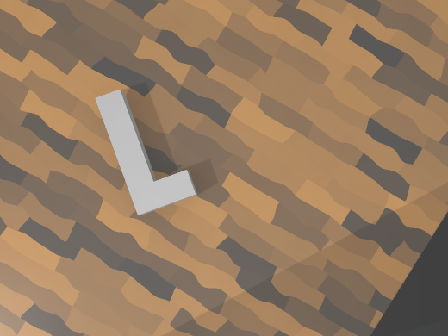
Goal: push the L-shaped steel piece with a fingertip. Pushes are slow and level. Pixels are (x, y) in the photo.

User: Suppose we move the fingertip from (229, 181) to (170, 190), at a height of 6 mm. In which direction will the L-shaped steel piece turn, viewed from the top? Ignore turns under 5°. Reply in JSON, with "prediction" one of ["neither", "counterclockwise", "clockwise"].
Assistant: {"prediction": "clockwise"}

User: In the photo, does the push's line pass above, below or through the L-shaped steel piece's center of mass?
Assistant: Below it

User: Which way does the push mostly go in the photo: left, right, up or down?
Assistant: left
